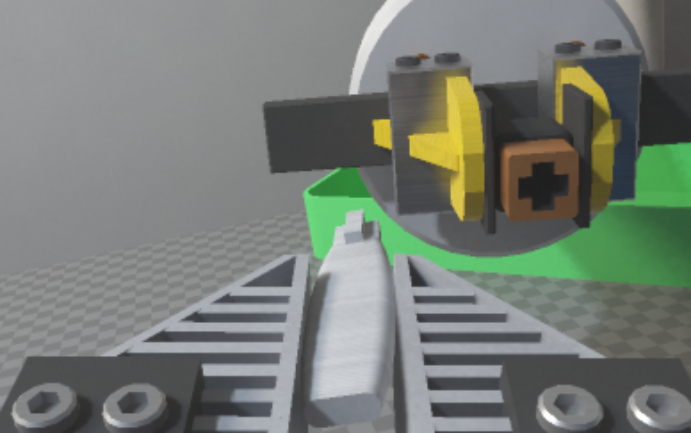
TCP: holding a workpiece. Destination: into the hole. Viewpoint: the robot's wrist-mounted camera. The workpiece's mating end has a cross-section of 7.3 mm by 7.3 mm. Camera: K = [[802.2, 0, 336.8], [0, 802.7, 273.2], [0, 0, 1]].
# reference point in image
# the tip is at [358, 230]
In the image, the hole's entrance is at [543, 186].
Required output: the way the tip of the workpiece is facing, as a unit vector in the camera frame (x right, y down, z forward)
[0.05, -0.36, 0.93]
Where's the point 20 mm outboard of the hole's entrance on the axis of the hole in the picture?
[569, 222]
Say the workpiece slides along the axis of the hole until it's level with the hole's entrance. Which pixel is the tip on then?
[359, 226]
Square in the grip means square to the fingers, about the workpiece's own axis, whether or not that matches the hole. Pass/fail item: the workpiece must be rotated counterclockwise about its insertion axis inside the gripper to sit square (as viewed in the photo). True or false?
False
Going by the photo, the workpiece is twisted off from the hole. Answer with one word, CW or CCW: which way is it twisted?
CCW
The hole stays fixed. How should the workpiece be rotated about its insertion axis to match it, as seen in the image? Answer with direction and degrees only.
clockwise 6 degrees
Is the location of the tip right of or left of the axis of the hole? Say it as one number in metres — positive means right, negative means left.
-0.0314
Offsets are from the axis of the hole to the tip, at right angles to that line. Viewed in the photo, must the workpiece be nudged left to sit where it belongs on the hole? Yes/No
No
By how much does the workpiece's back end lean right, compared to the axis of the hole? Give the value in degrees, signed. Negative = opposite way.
0
